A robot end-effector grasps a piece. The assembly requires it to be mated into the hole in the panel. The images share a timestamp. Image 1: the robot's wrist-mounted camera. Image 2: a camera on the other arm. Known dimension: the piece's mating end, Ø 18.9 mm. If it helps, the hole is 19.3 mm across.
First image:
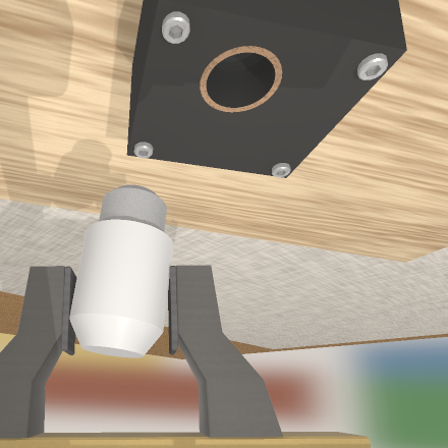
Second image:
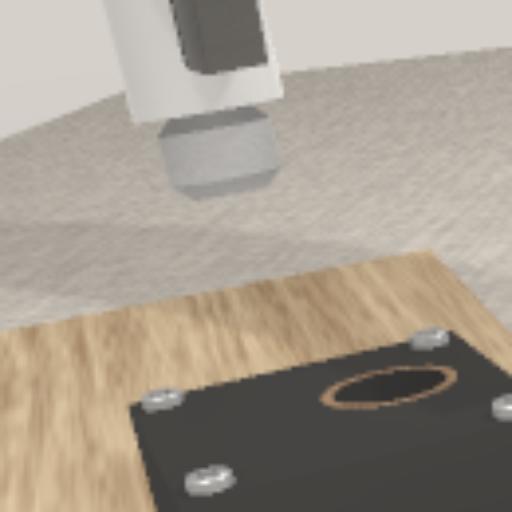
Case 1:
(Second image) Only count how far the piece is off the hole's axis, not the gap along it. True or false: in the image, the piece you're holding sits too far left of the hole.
True
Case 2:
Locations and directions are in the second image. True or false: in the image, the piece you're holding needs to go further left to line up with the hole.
False
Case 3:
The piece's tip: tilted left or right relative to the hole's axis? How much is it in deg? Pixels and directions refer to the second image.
Right, 1°
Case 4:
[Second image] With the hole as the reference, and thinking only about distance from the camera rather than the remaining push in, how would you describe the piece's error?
Further from the camera than the target
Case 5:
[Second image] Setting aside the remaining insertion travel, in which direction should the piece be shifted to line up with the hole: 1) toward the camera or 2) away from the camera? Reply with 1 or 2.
1
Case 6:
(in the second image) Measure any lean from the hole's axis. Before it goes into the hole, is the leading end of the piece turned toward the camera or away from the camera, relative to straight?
toward
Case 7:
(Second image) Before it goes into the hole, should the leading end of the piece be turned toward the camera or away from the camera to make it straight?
away
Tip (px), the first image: (136, 197)
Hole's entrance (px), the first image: (240, 82)
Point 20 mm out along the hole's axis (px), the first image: (241, 142)
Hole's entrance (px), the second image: (389, 386)
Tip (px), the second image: (230, 192)
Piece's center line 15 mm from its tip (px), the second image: (208, 103)
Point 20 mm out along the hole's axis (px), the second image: (364, 270)
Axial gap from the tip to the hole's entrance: 3.2 cm
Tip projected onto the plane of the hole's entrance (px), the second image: (273, 372)
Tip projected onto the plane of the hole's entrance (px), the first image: (140, 106)
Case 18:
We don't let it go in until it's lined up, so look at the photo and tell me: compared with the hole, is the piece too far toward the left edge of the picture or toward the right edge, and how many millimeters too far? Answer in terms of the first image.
Toward the left edge, 30 mm
